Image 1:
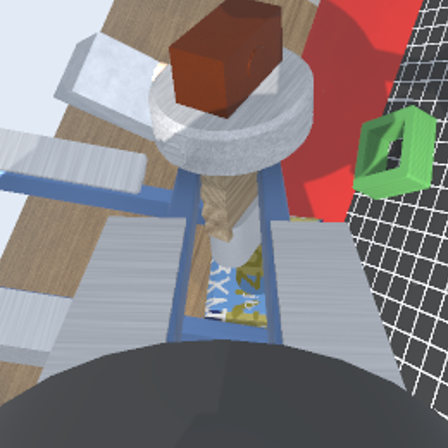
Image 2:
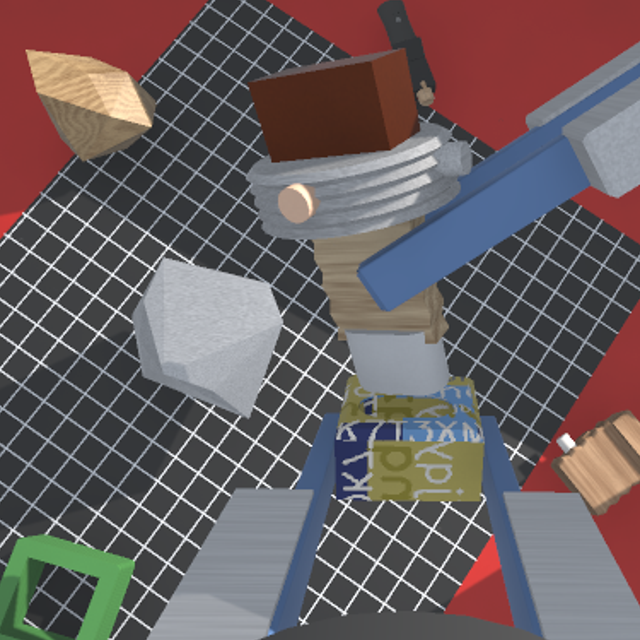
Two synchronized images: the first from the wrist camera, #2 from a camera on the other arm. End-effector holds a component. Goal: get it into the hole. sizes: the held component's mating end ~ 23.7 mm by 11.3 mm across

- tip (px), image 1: [242, 239]
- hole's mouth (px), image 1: [257, 257]
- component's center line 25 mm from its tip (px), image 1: [237, 177]
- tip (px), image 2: [404, 381]
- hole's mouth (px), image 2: [405, 406]
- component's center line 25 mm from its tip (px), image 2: [381, 289]
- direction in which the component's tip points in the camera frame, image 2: [0.19, 0.86, 0.48]
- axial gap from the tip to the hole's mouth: 0.9 cm
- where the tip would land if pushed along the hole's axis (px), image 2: [404, 415]
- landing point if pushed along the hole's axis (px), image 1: [241, 254]
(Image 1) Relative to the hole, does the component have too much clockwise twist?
Yes.
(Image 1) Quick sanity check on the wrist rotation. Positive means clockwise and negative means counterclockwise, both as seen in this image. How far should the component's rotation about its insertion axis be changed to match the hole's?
-25°
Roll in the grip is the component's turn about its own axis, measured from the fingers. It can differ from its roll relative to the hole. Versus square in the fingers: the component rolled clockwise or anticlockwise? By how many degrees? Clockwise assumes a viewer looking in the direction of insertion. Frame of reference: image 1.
clockwise, 29°
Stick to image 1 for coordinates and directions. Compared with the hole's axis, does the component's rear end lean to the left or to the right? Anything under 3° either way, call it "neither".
left
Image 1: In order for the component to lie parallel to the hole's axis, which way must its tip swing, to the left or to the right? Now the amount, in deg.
left, 6°
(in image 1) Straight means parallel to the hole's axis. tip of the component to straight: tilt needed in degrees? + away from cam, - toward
+13°
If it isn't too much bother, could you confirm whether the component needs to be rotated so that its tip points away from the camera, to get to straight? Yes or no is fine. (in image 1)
Yes
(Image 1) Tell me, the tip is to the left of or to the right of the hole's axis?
left
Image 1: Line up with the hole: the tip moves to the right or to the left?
right
